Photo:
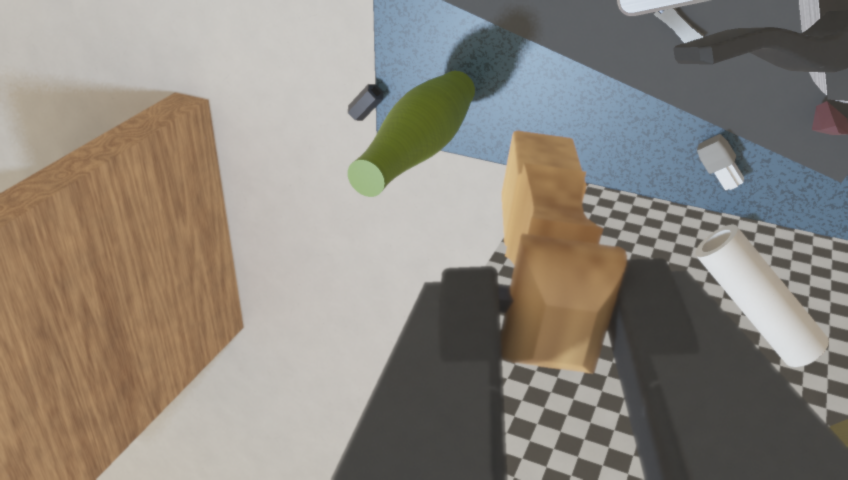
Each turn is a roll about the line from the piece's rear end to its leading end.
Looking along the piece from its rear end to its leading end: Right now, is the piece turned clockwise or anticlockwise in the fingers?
Clockwise
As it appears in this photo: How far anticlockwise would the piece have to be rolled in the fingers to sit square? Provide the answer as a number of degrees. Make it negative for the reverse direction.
+12
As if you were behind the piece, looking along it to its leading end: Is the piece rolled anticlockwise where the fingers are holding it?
No
